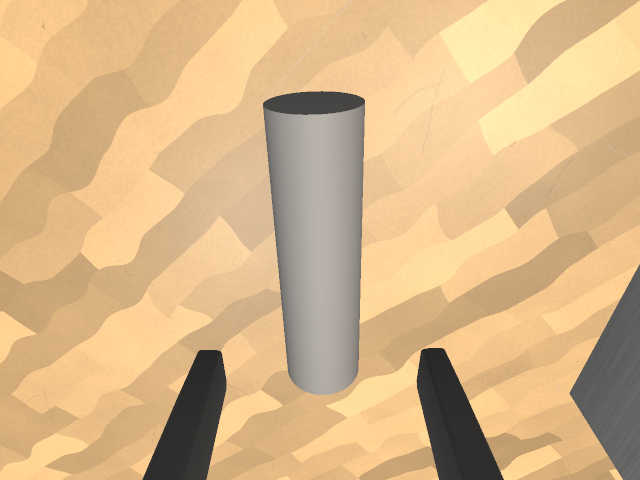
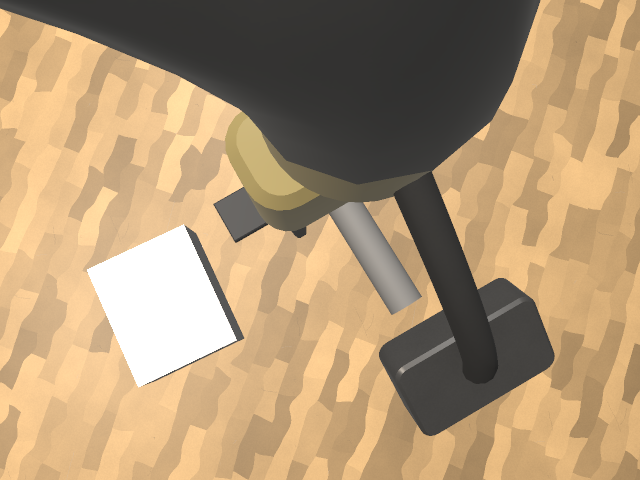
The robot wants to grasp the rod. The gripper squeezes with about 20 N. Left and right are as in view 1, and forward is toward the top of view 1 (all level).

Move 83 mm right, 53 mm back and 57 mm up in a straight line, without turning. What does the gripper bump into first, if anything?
Nothing
